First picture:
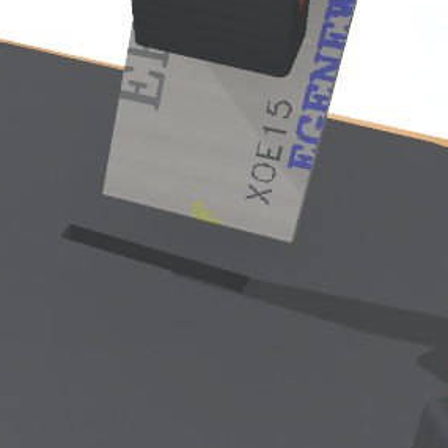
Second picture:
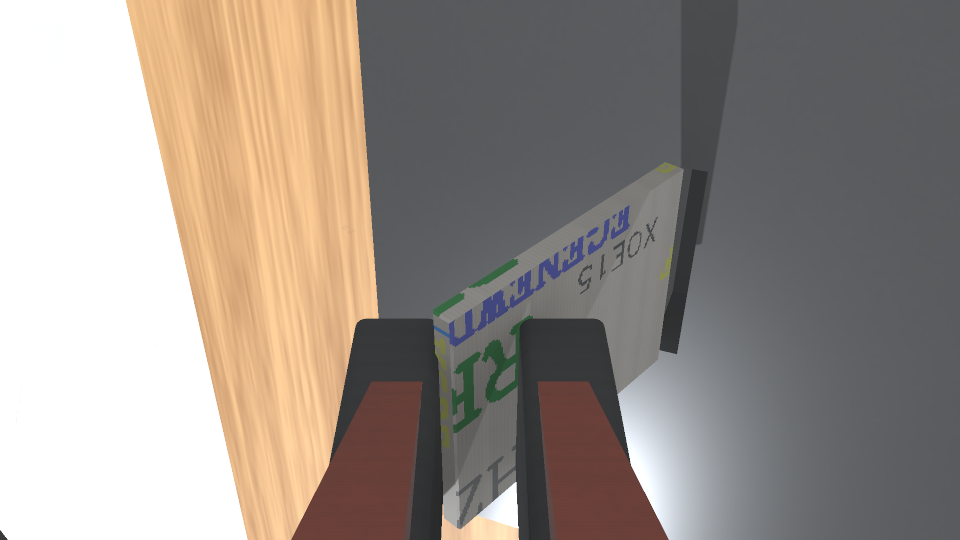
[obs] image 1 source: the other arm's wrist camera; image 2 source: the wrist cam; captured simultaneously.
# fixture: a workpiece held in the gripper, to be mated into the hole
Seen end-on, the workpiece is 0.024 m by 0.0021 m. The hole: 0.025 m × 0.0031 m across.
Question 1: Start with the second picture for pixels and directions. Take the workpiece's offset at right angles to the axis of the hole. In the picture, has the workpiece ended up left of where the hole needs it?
Yes
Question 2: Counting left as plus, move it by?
-2 mm
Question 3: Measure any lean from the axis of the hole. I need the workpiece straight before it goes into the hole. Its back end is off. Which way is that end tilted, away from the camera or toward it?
Away from the camera.
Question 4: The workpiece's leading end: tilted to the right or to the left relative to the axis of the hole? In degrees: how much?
right, 21 degrees
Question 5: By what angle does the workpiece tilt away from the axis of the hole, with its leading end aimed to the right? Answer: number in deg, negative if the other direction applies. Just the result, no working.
21
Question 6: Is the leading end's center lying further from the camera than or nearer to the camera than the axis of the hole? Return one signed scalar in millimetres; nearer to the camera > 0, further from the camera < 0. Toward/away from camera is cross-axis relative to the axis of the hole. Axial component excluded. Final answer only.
5
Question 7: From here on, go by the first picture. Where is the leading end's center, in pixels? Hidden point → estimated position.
(195, 216)
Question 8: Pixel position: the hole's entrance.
(152, 256)
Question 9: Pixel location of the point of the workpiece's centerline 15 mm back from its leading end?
(221, 95)
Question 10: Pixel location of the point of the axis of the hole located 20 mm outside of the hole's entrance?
(164, 128)
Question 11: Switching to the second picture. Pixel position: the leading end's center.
(662, 266)
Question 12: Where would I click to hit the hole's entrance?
(677, 266)
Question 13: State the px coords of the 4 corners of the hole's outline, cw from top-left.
(679, 166), (708, 171), (677, 354), (651, 348)
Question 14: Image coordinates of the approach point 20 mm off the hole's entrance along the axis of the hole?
(637, 375)
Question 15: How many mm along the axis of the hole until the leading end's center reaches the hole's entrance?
8 mm
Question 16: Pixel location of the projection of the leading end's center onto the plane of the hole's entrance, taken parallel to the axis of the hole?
(676, 229)
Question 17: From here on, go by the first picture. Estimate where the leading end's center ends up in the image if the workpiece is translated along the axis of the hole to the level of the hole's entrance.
(189, 263)
